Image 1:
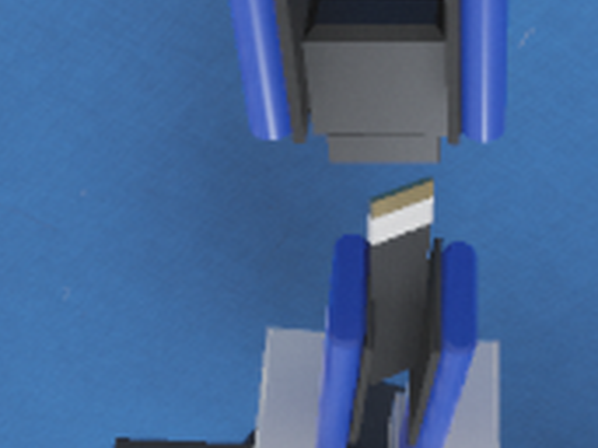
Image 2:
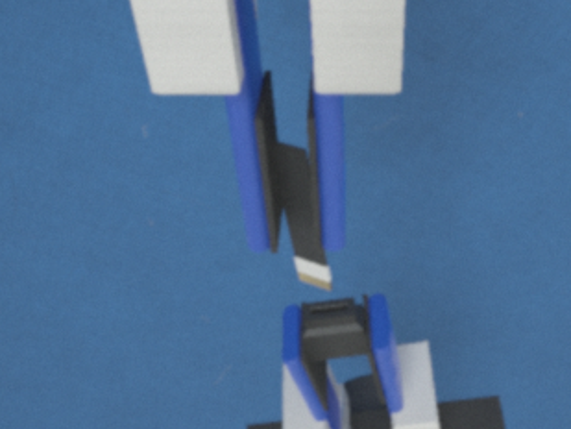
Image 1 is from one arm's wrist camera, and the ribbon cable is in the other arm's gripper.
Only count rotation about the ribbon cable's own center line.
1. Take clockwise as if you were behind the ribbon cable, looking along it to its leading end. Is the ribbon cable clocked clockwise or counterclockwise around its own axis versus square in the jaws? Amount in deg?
Clockwise, 27°
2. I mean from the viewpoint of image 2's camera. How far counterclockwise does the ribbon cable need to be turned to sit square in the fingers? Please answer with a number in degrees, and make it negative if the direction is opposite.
27
